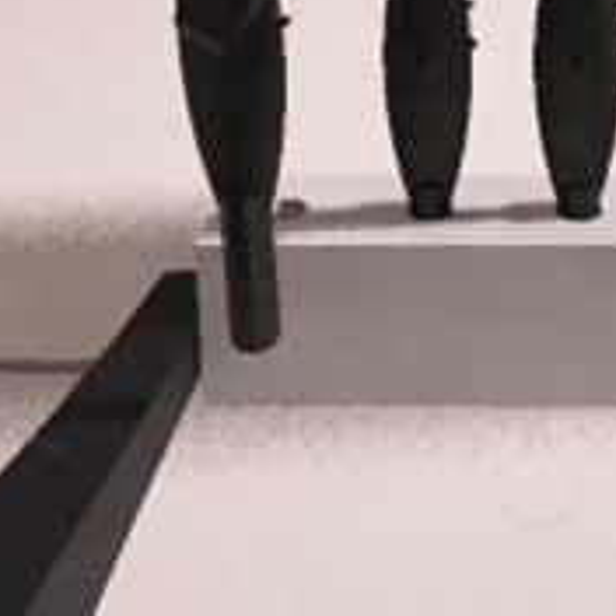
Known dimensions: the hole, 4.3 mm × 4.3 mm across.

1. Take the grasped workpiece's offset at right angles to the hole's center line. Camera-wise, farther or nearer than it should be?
Nearer
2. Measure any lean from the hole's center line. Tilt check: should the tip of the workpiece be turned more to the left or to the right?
left
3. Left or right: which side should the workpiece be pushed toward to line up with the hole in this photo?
right
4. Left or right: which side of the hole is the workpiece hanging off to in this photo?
left
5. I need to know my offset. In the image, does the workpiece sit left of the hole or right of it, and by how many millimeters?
Left of it, 2.7 mm
